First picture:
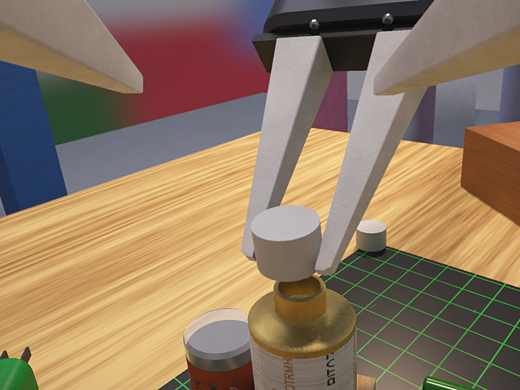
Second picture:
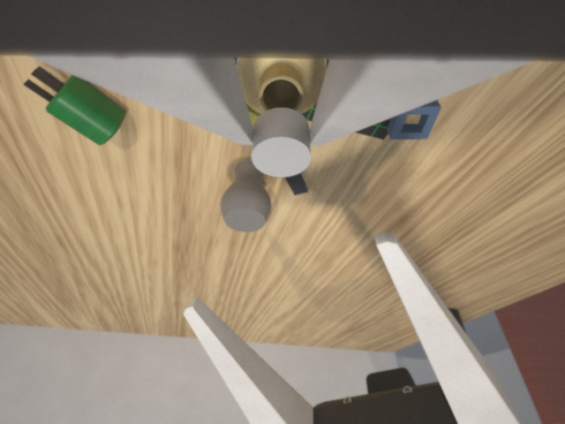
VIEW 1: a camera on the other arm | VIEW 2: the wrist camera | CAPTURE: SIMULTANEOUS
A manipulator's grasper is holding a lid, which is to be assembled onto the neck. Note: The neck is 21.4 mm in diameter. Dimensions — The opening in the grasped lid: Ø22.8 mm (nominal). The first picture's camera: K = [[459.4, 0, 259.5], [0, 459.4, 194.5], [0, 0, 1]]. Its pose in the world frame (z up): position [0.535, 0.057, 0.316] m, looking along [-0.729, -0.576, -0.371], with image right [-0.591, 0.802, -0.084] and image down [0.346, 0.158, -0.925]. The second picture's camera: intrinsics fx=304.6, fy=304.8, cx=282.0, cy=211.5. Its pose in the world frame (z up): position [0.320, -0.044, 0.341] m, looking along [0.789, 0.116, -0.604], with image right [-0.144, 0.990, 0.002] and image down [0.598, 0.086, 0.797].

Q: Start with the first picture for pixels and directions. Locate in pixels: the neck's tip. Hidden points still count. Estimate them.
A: (299,285)
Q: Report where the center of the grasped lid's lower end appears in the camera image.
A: (290,261)
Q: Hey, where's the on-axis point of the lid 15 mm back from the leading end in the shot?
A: (285,228)
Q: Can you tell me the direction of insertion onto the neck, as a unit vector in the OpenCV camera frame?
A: [0.08, 0.92, 0.37]
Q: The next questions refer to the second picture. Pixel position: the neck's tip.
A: (281,97)
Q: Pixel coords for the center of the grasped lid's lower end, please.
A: (281,129)
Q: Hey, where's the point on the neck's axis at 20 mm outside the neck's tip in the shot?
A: (281,123)
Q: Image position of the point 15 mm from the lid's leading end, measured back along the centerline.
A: (281,154)
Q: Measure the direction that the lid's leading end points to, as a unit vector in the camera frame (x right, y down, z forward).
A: [0.00, -0.85, 0.52]
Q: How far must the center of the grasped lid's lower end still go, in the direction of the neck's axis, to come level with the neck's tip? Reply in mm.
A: 15.3 mm
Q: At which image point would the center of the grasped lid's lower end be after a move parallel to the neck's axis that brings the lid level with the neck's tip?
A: (281,110)
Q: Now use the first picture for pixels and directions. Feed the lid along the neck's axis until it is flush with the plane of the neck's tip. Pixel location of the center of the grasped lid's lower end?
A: (292,295)
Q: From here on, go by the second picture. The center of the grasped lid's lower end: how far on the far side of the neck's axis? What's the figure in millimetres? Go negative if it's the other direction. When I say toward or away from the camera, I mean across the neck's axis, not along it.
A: 7.0
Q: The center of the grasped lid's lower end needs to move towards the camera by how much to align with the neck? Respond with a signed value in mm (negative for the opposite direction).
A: 7.0
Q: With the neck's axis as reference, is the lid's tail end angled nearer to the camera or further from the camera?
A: further
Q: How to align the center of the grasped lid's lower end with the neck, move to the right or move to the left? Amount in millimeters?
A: left, 0.2 mm
